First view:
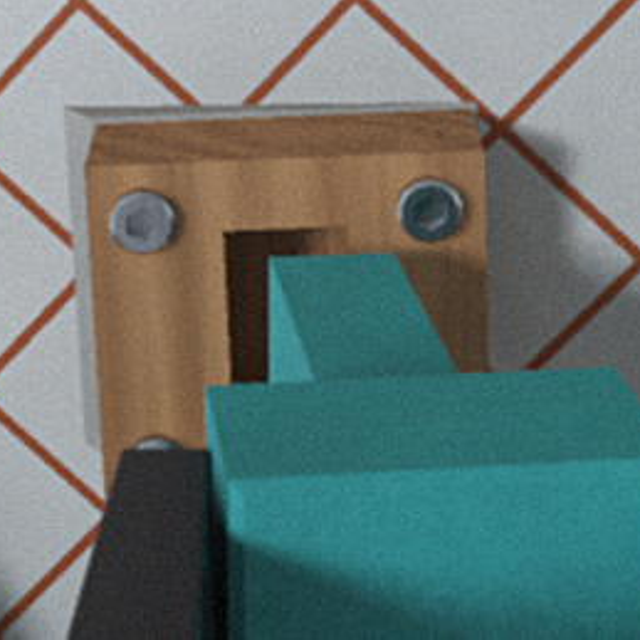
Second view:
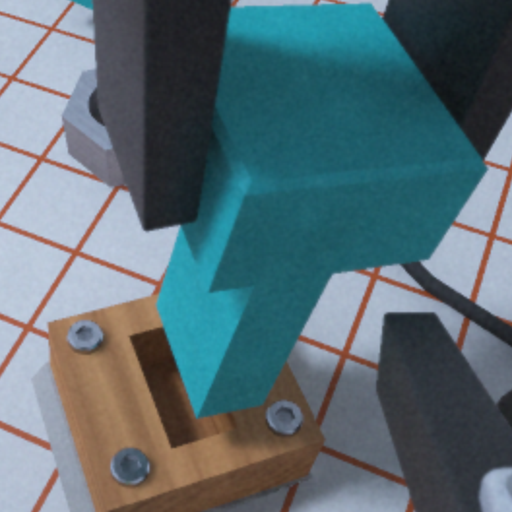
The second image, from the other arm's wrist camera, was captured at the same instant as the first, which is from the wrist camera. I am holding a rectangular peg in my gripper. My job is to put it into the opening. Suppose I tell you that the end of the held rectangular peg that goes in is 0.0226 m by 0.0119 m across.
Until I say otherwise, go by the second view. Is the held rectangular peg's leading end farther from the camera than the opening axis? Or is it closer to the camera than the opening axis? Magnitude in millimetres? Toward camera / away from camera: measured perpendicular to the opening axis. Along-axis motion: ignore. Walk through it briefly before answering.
The second view: tip at (206, 355), opening at (181, 380)
The first view: tip at (330, 365), opening at (289, 338)
Let g be the gap along the axis, d the offset away from the second view's camera, and s the offset to the right in the second view
s ≈ 3.4 mm
In the second view it looks 4.8 mm out along the axis: 0.48 g + 0.88 d - 0.02 s = 4.8
In the first view it looks 2.5 mm out along the axis: 0.36 g - 0.82 d + 0.45 s = 2.5
Solving: g = 6.8 mm, d = 1.8 mm
Final answer: farther, 1.8 mm

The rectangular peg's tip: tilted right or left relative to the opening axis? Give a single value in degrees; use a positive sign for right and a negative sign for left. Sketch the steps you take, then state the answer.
Tip at (206, 355)
50 mm back along its center line: (290, 150)
If it were straight, that would be at (249, 158)
The difference has a component of 39.9 px right
At about 7.75 px/mm, that's 39.9 / 7.75 = 5.1 mm
Its back end leans asin(5.1 / 50) = 6° that way, so its tip points left
Final answer: -6

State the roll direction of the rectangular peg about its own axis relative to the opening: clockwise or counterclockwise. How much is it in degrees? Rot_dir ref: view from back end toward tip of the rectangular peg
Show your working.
Across its tip, its midline runs from (178, 360) to (234, 350)
Matched to the opening, that would run from (178, 362) to (233, 349)
So it's rolled about 2° clockwise
Final answer: clockwise, 2 deg

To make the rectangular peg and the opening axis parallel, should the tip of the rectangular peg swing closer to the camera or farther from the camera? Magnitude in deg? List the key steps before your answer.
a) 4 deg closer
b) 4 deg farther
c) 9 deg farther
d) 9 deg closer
If it were straight, the rectangular peg would be seen about 31° from end-on
It's seen about 35° from end-on
Its back end leans 35 - 31 = 4° farther from the camera, so its tip points closer to the camera
Final answer: b
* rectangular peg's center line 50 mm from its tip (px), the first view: (425, 606)
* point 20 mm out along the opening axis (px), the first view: (290, 419)
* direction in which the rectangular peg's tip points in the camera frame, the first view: [-0.12, -0.20, 0.97]
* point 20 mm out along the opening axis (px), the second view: (192, 319)
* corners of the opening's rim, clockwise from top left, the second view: (128, 335), (190, 318), (238, 428), (171, 448)
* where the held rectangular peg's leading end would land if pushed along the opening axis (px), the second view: (202, 375)
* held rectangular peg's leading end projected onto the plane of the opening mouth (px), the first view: (328, 339)

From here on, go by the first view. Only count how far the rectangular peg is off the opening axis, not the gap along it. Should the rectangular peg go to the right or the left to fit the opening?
It should go to the left.
